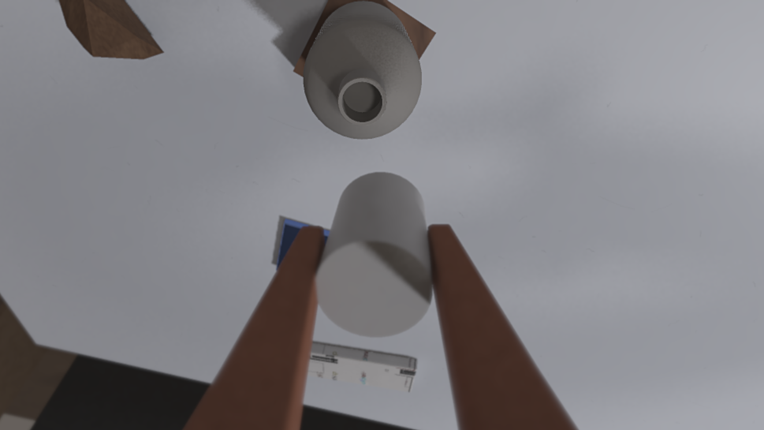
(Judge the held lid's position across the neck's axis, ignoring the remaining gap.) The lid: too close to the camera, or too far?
Too far
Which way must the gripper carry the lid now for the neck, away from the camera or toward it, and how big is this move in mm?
Toward the camera, 13.0 mm.
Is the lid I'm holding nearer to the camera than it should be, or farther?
It's farther than it should be.
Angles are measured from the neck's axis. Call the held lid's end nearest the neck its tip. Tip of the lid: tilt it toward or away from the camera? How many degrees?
Toward, 4°
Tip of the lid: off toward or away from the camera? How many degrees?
Away, 4°
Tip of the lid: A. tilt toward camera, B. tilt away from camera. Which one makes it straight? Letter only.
A
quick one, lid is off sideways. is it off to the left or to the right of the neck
to the right
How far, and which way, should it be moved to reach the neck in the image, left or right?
3.9 mm left
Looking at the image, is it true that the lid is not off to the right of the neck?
No
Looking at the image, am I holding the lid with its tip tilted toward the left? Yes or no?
No
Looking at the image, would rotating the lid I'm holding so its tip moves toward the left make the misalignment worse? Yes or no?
No
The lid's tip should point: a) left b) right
a
